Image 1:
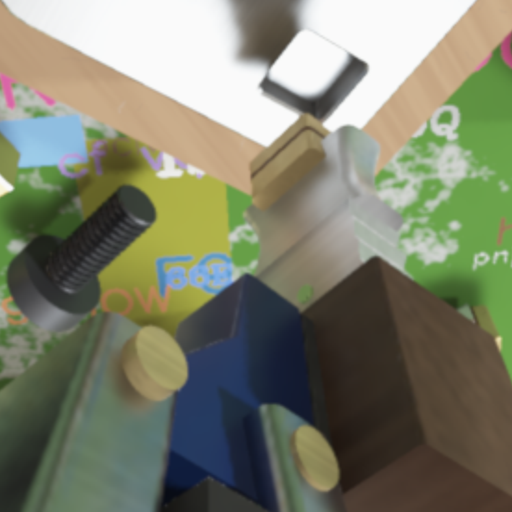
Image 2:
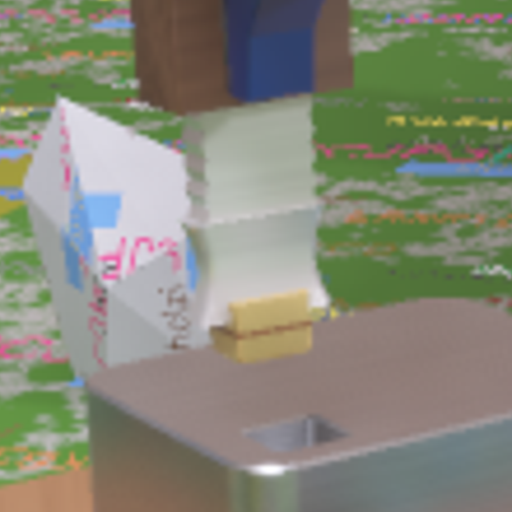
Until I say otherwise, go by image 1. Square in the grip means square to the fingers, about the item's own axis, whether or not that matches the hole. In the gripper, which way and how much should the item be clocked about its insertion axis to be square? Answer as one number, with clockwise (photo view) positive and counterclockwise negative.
3°
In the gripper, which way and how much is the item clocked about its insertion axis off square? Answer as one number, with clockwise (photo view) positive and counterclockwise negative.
-3°
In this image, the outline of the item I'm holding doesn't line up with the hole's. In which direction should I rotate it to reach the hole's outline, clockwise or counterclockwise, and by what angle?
Counterclockwise, 7°.
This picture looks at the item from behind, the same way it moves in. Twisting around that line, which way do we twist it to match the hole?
Counterclockwise.
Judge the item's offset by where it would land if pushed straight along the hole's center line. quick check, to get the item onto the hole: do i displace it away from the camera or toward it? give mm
toward the camera, 3.8 mm
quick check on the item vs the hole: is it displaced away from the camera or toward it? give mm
away from the camera, 3.8 mm
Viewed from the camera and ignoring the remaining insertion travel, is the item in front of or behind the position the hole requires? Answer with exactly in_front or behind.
behind
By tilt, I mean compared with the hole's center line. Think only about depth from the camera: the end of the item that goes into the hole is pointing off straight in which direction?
Away from the camera
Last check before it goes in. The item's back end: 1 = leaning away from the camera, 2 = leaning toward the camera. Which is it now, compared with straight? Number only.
2
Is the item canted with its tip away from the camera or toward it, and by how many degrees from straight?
Tip away from the camera, 2°
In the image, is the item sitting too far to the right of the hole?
No
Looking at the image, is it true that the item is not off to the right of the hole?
Yes
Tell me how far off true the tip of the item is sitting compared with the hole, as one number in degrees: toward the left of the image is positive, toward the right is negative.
-2°
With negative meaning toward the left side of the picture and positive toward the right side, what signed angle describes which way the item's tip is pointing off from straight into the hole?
+2°
